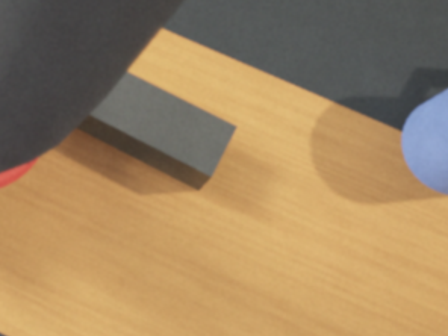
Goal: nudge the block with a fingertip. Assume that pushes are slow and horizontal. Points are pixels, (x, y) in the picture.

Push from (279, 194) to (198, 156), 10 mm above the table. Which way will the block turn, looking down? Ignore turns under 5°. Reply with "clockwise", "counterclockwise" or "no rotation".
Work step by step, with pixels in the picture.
In the picture, it goes mostly left.
The center of mass is at (144, 123). Projected to the push's height, it's at (143, 130).
The push's line passes through the center of mass.
Pushing left, through the center of mass, slides it with almost no turn.
Answer: no rotation
